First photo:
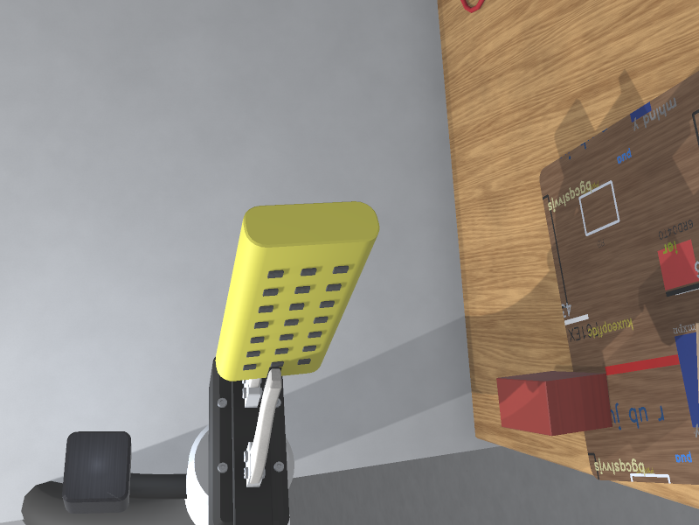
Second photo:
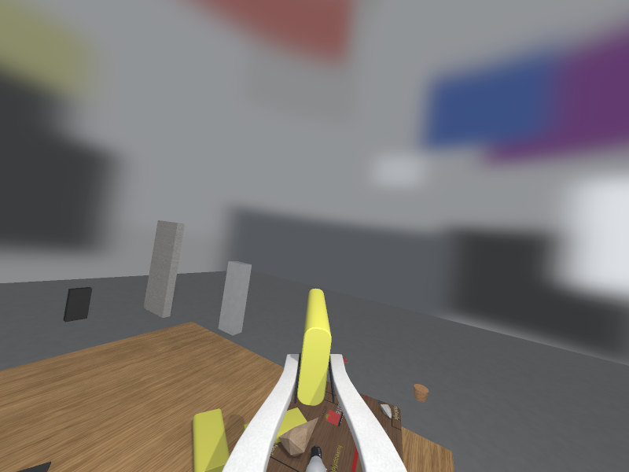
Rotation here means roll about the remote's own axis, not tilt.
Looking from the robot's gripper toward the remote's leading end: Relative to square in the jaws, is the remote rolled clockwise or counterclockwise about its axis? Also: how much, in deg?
clockwise, 7°
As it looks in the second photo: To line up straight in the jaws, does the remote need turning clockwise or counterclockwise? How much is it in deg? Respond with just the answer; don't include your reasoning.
counterclockwise, 7°
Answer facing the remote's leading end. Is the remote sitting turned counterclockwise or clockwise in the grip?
counterclockwise
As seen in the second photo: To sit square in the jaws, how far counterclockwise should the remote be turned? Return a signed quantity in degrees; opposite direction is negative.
7
